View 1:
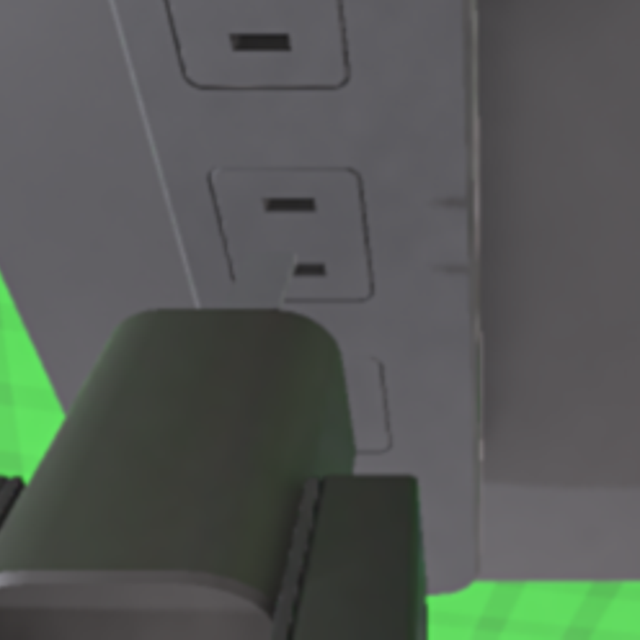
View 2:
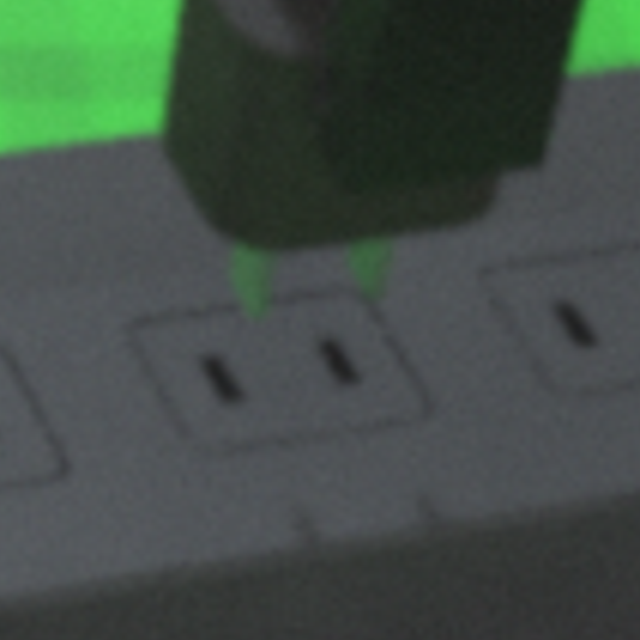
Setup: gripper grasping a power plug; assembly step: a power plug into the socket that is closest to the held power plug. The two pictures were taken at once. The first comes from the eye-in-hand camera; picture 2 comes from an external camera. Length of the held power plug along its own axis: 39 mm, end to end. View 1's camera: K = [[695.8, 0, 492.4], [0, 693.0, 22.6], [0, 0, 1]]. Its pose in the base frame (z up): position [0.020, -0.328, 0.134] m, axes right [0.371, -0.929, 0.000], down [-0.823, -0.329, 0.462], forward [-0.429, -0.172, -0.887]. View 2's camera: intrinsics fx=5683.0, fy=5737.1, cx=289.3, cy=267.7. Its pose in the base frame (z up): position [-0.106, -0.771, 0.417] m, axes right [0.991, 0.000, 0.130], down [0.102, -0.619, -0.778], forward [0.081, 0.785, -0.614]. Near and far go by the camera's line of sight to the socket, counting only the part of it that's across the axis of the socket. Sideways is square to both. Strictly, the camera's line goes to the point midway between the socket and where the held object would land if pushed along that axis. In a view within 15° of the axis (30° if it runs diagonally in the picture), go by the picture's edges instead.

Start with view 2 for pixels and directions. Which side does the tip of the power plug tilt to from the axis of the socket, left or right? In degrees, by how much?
0°
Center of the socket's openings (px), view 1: x=295, y=238
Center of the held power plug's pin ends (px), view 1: x=279, y=289
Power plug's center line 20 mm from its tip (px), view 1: x=228, y=439
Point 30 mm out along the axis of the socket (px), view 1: x=225, y=443
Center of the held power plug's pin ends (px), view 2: x=306, y=292
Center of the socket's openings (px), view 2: x=279, y=370
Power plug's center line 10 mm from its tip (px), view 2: x=320, y=212
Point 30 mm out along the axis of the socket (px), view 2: x=319, y=131
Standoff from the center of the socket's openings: 10.3 mm
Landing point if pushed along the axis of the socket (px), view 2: x=293, y=372
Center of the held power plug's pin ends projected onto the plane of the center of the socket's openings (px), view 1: x=299, y=232
